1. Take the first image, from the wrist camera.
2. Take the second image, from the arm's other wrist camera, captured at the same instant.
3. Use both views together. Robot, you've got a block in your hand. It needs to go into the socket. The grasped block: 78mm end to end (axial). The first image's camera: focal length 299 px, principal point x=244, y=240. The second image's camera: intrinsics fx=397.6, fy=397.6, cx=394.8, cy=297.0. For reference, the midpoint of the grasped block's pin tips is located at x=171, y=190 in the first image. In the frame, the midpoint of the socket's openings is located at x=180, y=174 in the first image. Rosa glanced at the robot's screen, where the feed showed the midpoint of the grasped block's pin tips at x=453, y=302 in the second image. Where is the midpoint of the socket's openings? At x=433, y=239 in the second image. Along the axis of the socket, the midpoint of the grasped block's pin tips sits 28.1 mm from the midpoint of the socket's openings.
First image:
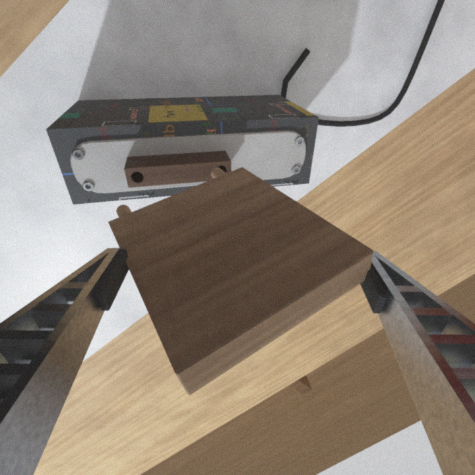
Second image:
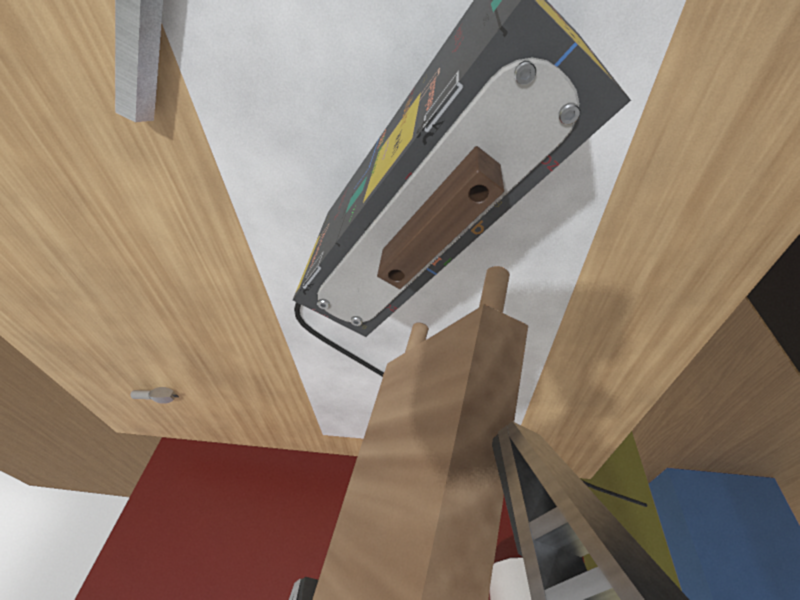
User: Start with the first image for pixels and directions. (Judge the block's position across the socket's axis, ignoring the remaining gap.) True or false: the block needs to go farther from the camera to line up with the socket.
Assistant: True
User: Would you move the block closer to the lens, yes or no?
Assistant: No
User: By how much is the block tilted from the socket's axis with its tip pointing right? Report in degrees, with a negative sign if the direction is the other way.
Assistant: -18.2
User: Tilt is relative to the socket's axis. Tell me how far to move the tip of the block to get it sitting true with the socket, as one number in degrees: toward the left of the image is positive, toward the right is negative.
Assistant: -18.2°
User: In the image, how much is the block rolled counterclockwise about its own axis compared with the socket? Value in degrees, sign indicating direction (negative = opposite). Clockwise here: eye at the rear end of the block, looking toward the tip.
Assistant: 9.8
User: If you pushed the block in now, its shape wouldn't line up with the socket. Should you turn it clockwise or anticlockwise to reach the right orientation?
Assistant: Turn it clockwise.
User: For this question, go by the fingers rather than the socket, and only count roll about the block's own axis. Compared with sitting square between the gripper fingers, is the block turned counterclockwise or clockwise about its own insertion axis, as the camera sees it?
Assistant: Counterclockwise
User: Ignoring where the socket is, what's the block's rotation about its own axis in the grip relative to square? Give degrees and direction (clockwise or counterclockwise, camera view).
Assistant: 9.9° counterclockwise
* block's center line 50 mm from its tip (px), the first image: x=230, y=253
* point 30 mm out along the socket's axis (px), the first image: x=184, y=201
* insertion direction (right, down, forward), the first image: [-0.23, -0.57, 0.79]
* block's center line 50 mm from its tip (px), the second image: x=402, y=506
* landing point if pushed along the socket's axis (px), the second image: x=454, y=238
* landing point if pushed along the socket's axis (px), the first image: x=169, y=165
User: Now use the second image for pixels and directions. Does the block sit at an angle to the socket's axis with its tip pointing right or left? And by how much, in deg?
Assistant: right, 10.8 degrees
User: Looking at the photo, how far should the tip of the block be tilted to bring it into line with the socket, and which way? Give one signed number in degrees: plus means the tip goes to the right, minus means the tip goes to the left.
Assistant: -10.8°
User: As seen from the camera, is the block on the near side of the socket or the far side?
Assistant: near
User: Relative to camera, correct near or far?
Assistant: Far
